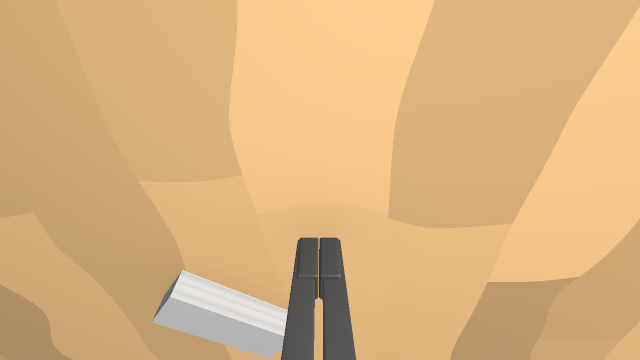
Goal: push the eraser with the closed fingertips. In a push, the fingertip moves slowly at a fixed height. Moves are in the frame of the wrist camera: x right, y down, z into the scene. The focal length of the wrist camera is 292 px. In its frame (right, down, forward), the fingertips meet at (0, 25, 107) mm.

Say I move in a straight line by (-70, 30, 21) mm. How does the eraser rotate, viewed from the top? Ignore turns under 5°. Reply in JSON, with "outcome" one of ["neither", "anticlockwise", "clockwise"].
{"outcome": "anticlockwise"}

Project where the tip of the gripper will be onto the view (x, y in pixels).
(159, 305)

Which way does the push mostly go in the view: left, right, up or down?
left

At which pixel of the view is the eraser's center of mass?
(228, 317)

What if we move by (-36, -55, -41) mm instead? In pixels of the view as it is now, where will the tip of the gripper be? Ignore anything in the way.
(159, 46)
